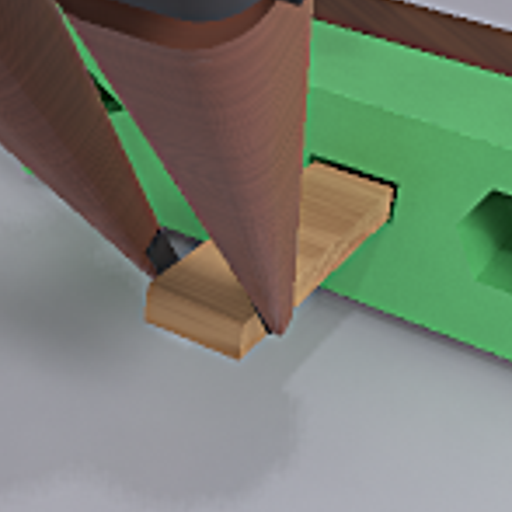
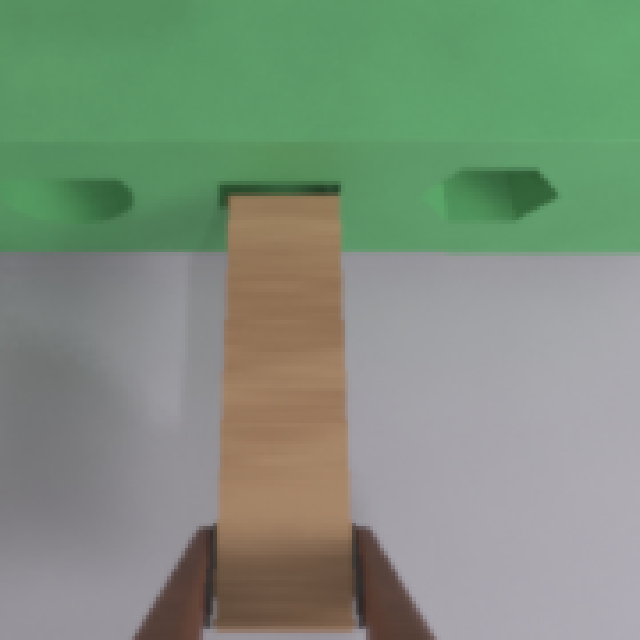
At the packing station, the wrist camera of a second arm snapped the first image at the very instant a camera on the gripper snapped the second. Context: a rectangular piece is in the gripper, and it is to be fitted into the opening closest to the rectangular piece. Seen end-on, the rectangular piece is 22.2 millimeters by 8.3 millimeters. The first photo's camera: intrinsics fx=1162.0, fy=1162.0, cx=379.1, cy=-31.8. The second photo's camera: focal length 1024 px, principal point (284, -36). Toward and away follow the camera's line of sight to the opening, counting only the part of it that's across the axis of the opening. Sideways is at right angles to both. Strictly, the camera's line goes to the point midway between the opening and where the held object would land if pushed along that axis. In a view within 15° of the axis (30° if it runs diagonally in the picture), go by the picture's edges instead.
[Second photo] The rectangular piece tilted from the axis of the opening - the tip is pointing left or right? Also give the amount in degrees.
0°

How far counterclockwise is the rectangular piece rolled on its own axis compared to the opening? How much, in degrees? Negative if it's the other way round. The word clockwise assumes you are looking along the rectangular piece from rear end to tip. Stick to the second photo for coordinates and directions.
0

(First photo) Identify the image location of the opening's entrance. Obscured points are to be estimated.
(350, 188)

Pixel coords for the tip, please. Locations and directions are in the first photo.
(350, 189)

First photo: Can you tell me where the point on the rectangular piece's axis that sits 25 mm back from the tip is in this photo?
(305, 227)

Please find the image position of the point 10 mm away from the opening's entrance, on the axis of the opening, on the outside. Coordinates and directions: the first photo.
(332, 202)

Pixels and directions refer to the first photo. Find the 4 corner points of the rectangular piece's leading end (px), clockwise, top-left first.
(314, 161), (393, 188), (388, 218), (309, 190)

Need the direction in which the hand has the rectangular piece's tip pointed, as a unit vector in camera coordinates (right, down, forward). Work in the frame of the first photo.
[0.40, -0.18, 0.90]

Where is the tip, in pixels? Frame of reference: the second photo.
(284, 204)

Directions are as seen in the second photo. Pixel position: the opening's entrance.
(278, 196)

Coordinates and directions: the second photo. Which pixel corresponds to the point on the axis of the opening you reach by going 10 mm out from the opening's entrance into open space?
(278, 242)

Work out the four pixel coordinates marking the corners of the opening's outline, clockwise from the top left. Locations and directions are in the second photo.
(216, 183), (341, 183), (338, 208), (219, 208)

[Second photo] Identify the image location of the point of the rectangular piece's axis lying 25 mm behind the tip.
(284, 327)

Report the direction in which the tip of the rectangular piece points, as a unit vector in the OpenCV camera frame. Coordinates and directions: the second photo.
[0.00, -0.79, 0.62]

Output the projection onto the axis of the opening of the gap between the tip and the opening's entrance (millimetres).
2

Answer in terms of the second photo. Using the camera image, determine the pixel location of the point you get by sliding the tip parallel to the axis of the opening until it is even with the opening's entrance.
(284, 194)

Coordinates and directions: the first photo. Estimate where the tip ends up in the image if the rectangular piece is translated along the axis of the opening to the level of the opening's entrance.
(354, 186)
